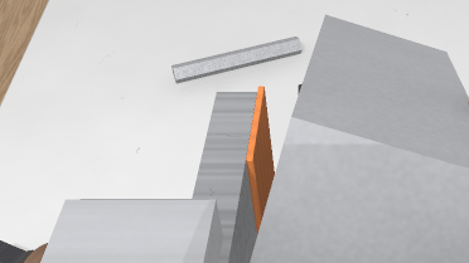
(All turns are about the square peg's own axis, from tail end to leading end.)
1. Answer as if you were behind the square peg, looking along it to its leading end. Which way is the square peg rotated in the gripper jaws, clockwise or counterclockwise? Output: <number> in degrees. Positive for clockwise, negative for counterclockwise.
17

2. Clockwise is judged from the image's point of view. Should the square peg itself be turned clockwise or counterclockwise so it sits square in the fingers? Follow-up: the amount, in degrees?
17° counterclockwise

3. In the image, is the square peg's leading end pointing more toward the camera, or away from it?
away
